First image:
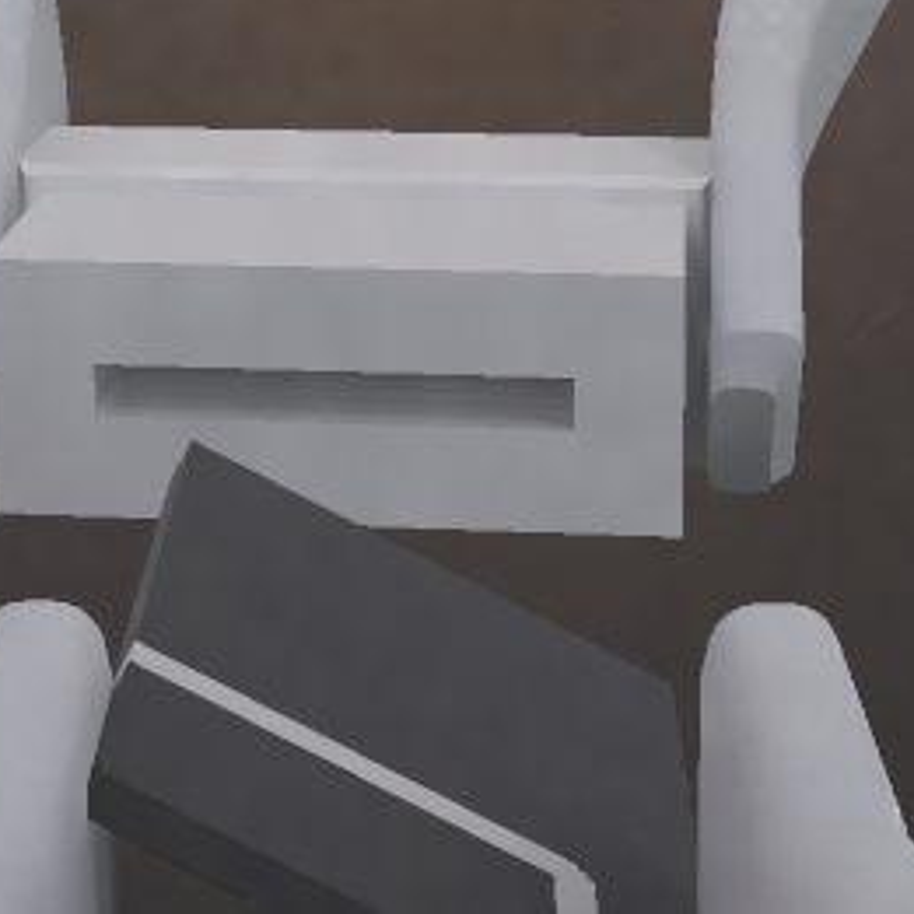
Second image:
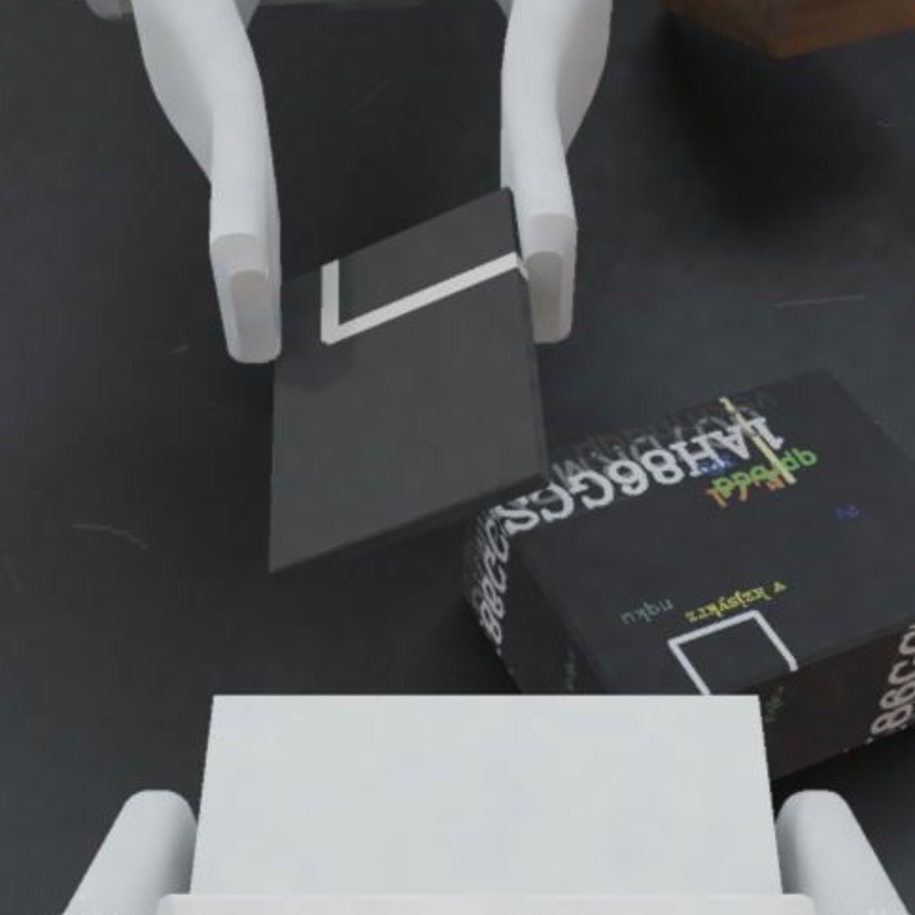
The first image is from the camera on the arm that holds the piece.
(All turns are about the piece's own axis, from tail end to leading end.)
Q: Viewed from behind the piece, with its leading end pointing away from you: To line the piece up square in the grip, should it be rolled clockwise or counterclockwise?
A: Counterclockwise
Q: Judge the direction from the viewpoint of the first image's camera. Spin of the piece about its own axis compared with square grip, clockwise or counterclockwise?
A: Clockwise
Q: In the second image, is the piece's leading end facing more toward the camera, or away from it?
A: Toward
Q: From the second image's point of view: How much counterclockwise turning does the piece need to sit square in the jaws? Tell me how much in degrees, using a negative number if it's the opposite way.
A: -28
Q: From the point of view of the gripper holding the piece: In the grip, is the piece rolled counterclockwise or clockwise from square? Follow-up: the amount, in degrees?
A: 28° clockwise
